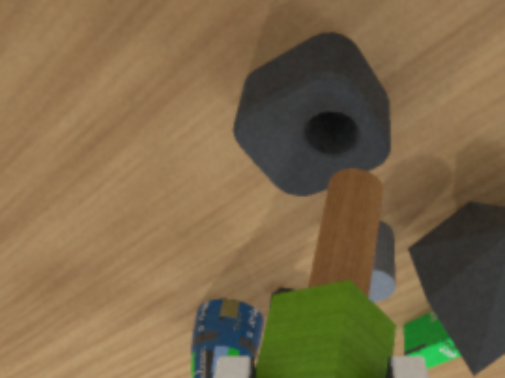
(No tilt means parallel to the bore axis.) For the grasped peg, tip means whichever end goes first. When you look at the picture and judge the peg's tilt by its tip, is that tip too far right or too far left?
The tip is too far right.

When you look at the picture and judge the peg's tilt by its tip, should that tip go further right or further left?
The tip should go further left.

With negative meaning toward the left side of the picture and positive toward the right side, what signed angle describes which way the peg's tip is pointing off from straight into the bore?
+6°

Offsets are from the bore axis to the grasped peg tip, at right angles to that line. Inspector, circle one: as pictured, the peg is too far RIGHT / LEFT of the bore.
Right

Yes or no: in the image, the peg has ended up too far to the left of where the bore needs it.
No

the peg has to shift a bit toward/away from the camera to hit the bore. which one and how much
toward, 2.5 mm

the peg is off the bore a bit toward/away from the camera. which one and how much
away, 2.5 mm

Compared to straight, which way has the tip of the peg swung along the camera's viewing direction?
Toward the camera
